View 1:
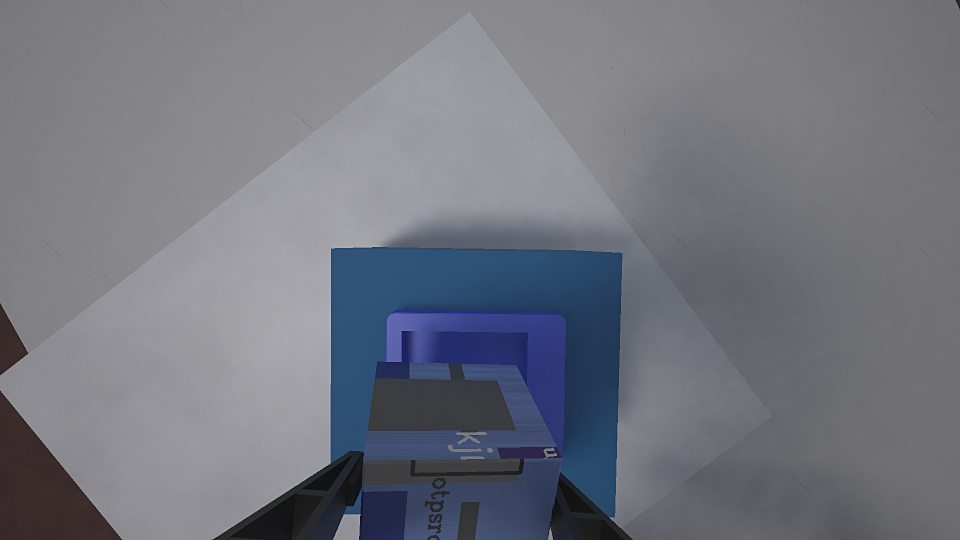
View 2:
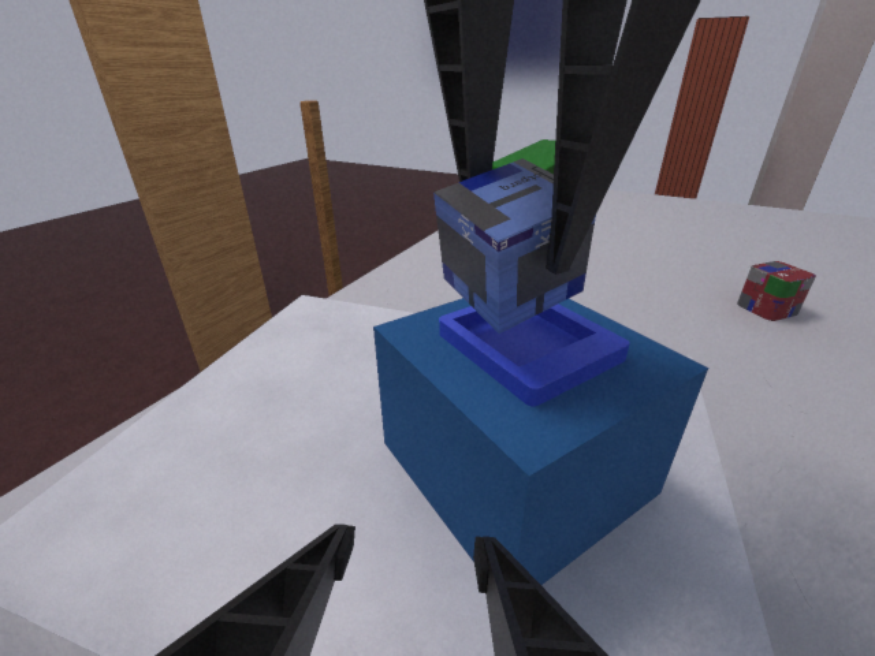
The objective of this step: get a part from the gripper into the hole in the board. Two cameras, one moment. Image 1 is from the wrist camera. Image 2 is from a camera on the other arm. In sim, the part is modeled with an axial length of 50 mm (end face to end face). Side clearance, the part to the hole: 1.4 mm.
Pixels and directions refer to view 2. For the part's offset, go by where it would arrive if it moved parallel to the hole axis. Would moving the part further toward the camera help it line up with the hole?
Yes
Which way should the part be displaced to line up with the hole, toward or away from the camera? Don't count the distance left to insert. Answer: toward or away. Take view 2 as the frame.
toward
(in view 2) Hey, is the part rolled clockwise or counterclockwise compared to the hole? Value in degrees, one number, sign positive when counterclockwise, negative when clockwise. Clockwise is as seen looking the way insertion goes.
-4
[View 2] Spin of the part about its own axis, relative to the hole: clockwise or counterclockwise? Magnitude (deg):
clockwise, 4 degrees
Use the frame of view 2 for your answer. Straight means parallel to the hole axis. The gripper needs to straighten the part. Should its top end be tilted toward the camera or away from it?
away
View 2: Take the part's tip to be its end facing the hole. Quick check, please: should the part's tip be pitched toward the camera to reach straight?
Yes
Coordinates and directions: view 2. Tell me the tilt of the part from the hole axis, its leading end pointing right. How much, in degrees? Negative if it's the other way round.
3
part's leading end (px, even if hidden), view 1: (442,423)
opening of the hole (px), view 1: (463,394)
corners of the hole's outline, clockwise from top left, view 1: (401,330), (527,332), (525,456), (400,455)
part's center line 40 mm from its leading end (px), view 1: (453,511)
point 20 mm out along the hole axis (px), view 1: (462,412)
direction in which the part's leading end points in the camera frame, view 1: [-0.15, -0.25, 0.96]
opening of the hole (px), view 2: (522,325)
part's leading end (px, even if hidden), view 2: (510,285)
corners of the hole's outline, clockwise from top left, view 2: (452,319), (525,294), (596,332), (519,367)
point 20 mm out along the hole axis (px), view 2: (526,291)
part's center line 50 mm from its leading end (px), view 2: (512,194)
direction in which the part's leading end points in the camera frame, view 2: [0.10, 0.70, 0.70]
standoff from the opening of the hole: 21.2 mm
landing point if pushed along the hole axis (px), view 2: (507,321)
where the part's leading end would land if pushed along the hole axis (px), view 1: (445,402)
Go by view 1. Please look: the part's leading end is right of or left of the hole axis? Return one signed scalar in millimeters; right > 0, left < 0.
-7.0
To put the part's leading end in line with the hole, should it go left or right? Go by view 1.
right
